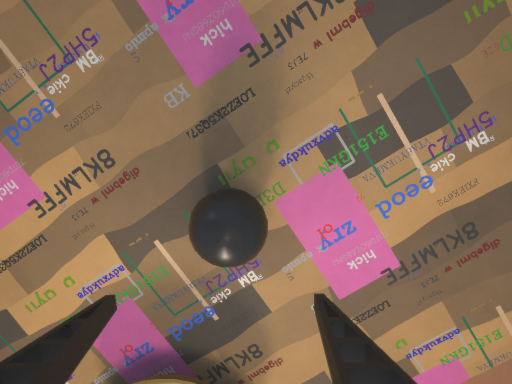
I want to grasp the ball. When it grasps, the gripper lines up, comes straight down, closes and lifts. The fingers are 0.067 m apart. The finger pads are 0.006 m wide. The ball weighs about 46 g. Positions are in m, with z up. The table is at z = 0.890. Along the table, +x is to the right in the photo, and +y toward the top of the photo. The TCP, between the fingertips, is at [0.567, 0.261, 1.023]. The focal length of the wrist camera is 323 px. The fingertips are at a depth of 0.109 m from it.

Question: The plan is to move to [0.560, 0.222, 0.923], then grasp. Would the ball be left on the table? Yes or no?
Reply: Yes

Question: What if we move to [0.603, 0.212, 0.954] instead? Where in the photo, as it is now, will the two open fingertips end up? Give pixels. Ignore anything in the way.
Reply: [238, 310] and [354, 309]

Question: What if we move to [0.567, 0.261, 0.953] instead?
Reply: [171, 230] and [293, 229]

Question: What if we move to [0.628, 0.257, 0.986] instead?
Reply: [287, 265] and [438, 263]

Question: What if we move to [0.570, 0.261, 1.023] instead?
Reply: [124, 302] and [322, 301]

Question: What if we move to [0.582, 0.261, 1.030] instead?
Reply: [153, 314] and [365, 313]
